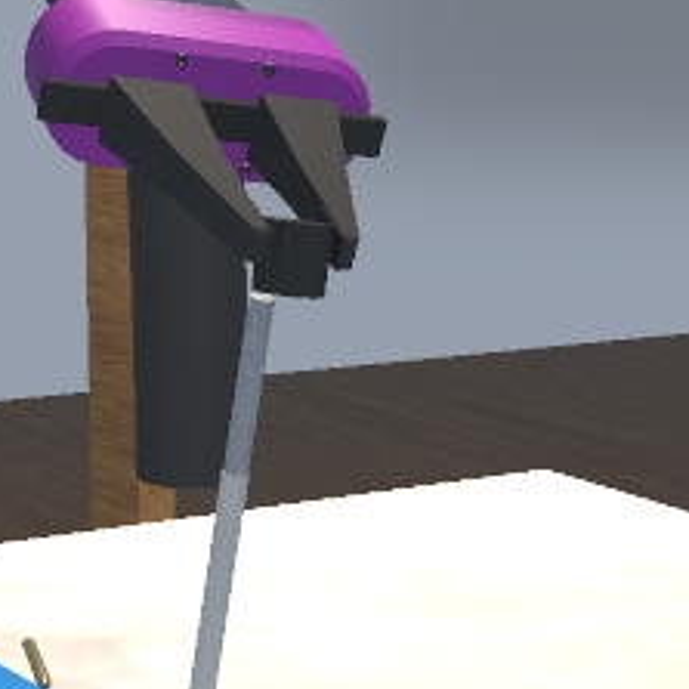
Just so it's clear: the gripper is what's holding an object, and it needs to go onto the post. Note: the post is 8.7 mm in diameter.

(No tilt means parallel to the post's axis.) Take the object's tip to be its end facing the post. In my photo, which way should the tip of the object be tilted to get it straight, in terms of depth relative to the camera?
Away from the camera

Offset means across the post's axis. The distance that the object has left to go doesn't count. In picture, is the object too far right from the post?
Yes
